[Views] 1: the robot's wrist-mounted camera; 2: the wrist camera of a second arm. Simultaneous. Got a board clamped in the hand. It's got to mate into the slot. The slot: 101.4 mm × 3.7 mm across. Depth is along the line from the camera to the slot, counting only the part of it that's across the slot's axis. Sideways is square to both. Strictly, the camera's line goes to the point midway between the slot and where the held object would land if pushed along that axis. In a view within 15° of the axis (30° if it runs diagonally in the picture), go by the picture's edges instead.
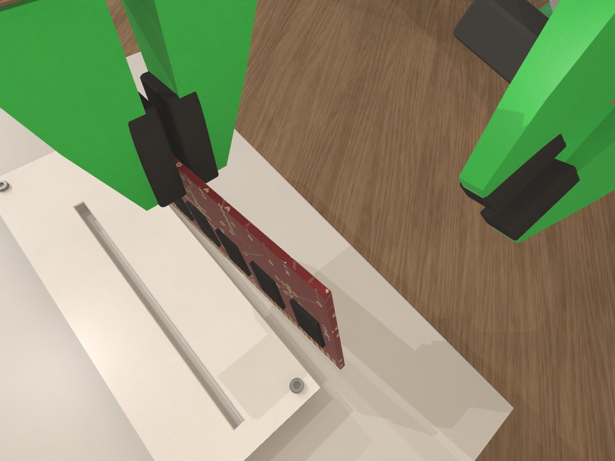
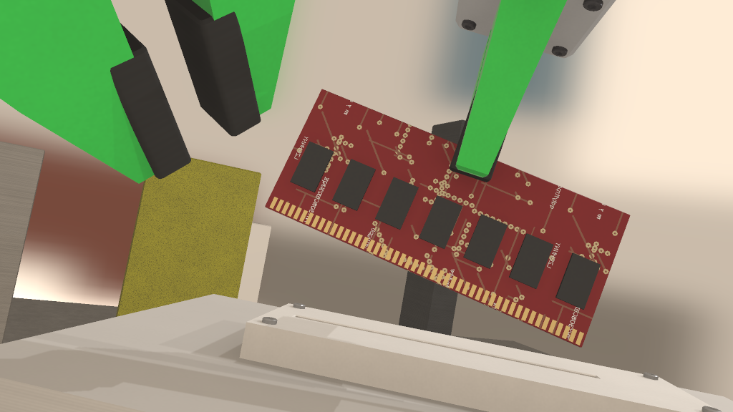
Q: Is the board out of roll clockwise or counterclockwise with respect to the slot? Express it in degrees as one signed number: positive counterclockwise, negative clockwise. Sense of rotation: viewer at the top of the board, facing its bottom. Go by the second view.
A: 2

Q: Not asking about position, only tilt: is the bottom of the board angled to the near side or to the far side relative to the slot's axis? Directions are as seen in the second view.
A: near side

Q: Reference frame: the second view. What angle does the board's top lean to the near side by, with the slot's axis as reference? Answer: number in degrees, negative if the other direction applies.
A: -7

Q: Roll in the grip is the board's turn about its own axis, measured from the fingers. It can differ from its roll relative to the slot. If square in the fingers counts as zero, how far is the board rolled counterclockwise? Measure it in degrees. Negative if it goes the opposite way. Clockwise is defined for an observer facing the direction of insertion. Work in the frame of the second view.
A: 1

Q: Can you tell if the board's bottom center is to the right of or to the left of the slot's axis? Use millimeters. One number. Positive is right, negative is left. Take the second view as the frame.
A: -10.8

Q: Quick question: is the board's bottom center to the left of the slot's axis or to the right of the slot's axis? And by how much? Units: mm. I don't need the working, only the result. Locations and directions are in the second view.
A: 10.8 mm left

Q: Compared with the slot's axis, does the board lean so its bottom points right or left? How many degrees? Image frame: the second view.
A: 13 degrees left

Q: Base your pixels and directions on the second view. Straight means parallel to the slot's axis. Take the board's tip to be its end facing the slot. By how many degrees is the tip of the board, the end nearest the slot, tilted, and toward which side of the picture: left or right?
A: 13° to the left

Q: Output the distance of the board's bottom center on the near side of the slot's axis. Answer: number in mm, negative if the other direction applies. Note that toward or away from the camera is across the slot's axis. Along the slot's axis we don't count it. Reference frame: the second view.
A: 25.8

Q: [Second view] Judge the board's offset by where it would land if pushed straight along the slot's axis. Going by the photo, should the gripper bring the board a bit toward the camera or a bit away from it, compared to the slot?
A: A bit away from the camera, 25.8 mm.
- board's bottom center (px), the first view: x=226, y=254
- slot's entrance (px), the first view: x=149, y=301
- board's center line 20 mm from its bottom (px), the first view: x=204, y=215
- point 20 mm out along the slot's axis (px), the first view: x=134, y=279
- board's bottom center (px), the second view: x=416, y=274
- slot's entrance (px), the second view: x=440, y=345
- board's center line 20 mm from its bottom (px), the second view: x=443, y=212
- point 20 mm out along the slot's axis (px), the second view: x=450, y=285
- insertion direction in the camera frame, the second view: [-0.18, 0.98, -0.07]
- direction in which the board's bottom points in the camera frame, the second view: [-0.41, 0.90, -0.15]
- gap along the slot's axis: 23.1 mm
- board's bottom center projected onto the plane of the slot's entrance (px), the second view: x=403, y=353
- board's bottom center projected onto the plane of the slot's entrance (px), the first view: x=230, y=282

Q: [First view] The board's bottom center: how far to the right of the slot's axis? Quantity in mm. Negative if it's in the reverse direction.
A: 27.5
